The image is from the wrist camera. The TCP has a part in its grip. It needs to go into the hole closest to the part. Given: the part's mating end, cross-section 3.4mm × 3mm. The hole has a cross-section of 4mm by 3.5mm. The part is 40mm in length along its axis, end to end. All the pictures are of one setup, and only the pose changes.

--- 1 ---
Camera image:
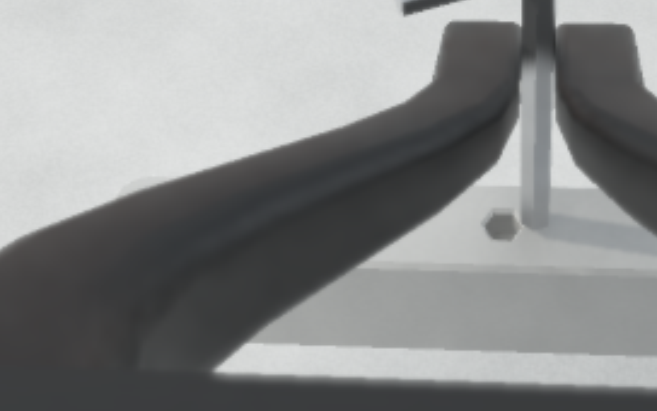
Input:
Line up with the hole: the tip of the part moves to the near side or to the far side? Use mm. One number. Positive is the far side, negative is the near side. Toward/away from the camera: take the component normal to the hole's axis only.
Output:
-0.2
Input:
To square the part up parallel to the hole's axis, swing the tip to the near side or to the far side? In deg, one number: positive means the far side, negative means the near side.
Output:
0.0
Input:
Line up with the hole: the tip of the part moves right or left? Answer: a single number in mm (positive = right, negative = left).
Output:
-3.4
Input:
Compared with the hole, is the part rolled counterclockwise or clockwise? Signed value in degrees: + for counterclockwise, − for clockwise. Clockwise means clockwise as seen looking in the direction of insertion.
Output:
23.1
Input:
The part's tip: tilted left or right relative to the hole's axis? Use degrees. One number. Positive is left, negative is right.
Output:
0.0
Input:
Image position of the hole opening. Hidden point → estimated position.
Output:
(502, 224)
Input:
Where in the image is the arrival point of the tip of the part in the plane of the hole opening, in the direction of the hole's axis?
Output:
(534, 223)

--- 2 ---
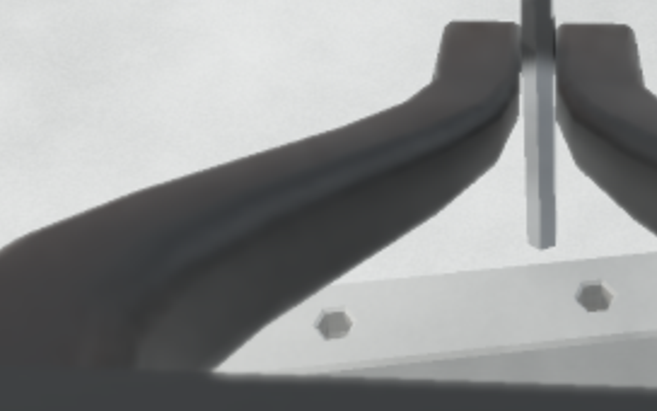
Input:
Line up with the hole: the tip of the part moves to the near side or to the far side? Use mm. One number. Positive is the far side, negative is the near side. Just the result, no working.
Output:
1.9
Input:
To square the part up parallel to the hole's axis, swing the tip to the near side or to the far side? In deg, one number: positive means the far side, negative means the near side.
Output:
5.4
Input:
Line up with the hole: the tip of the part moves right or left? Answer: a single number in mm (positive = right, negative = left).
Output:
5.9
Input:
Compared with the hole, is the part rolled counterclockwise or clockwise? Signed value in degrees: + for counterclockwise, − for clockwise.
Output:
14.2
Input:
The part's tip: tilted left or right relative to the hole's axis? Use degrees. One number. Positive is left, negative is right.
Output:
-1.5
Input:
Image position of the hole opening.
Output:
(595, 295)
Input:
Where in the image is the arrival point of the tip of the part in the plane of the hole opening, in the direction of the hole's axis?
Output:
(541, 307)

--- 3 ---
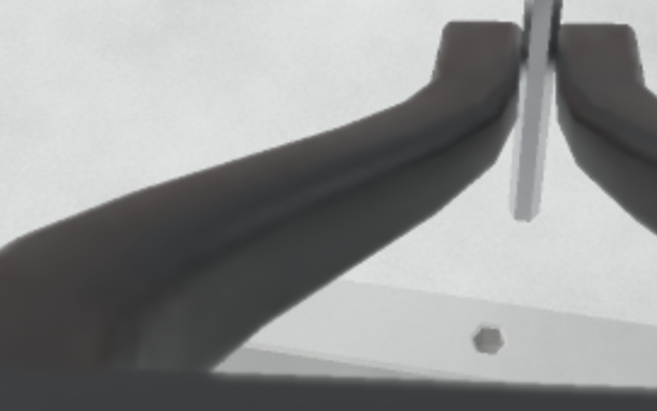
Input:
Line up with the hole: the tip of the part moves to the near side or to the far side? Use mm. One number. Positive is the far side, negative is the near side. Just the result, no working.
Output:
0.6
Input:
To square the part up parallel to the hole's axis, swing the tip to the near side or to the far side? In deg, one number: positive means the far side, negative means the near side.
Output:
-2.3
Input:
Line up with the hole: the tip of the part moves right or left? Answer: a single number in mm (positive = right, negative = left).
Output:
-3.7
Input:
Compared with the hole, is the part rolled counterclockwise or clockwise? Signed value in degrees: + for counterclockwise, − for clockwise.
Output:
1.6
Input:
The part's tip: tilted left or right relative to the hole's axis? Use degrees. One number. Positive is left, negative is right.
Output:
2.0
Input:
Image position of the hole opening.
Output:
(489, 339)
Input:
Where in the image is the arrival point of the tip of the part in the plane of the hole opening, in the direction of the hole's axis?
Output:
(519, 343)

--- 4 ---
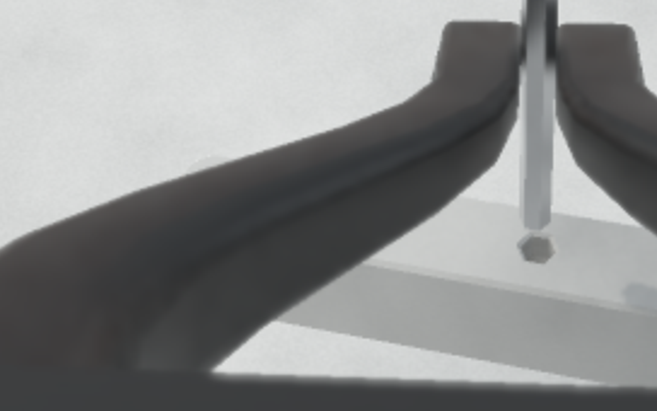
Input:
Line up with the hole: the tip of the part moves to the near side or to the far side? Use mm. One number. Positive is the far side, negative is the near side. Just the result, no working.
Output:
1.9
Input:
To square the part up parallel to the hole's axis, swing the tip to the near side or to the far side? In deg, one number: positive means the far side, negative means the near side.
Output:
0.0
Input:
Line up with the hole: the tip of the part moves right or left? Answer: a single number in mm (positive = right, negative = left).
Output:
0.4
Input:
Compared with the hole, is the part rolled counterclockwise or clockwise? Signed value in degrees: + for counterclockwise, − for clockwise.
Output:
-1.6
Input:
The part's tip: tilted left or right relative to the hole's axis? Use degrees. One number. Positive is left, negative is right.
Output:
0.0
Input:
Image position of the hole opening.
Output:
(538, 247)
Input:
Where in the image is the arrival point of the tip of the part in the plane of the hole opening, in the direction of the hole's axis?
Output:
(534, 262)

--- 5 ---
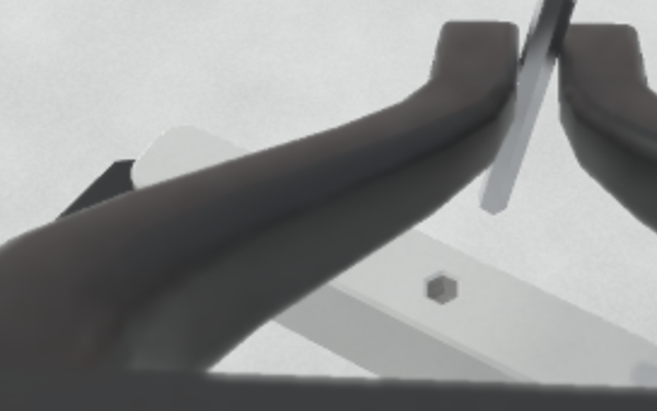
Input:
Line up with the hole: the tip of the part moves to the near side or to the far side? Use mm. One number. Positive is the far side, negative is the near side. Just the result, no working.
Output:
-1.6
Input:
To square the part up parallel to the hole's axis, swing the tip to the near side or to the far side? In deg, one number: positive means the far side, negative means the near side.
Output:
-6.0
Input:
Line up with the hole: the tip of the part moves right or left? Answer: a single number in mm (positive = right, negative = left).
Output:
-5.8
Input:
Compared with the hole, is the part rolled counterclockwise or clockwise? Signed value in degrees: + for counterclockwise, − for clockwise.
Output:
4.0
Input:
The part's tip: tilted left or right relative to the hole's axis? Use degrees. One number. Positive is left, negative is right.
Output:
10.0
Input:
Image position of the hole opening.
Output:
(442, 287)
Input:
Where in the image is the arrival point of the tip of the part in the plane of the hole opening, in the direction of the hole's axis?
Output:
(493, 274)
